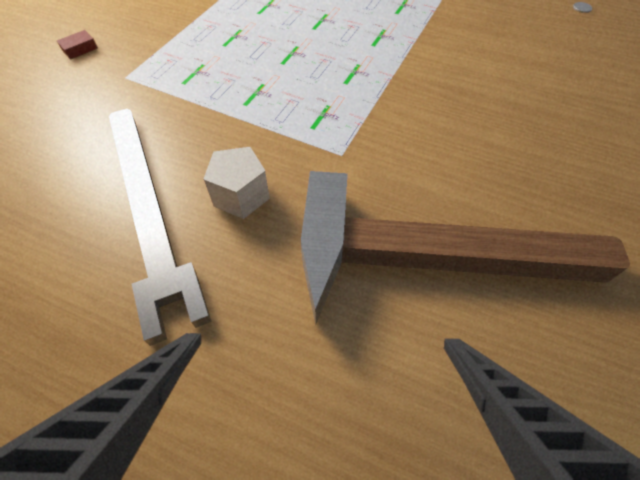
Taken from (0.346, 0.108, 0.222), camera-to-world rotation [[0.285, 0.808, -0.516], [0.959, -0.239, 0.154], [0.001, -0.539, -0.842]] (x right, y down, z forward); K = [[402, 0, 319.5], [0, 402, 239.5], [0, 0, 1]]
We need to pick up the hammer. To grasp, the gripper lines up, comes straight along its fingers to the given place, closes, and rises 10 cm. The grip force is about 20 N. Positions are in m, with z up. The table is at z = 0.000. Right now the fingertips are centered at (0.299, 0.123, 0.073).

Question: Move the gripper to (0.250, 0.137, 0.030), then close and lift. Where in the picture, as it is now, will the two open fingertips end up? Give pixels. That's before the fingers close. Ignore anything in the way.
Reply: (235, 272) and (406, 275)

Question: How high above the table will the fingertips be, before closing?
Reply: 0.030 m

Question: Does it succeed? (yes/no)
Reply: no

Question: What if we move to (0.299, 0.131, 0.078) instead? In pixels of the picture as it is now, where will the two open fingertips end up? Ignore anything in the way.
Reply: (218, 328) and (465, 333)

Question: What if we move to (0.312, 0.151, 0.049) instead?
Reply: (285, 367) and (503, 372)

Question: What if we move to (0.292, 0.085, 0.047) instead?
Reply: (123, 369) and (339, 373)

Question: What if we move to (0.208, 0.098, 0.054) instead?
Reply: (139, 203) and (314, 206)

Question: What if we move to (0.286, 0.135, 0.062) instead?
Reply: (231, 309) and (449, 314)

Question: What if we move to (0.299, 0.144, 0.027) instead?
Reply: (266, 358) and (457, 362)
